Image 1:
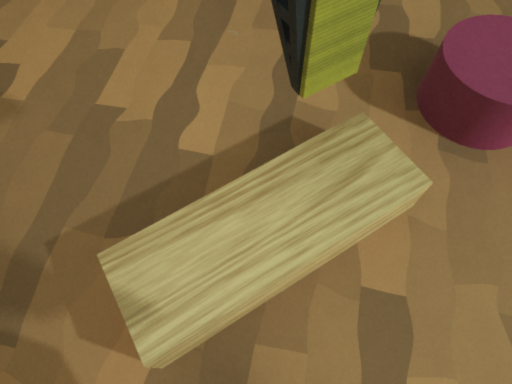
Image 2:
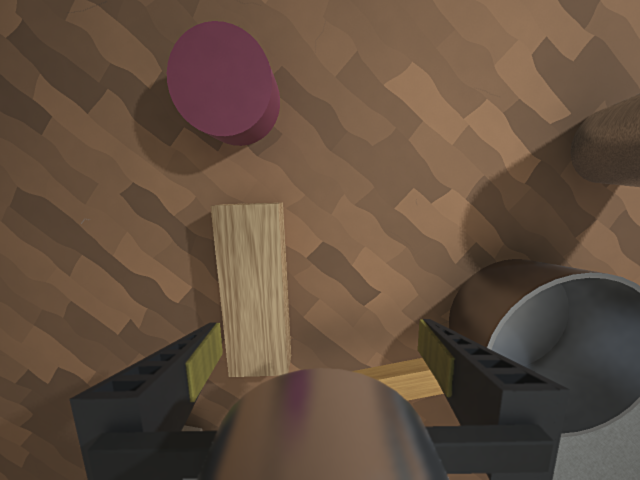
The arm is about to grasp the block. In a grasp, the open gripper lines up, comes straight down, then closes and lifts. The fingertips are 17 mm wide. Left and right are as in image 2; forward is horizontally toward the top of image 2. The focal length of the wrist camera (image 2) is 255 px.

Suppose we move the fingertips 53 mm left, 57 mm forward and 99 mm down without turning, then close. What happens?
It's held firmly, and lifts cleanly.

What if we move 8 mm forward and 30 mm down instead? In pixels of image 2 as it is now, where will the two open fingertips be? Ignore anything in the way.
(238, 299) and (400, 296)

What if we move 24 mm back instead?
(224, 379) and (414, 376)
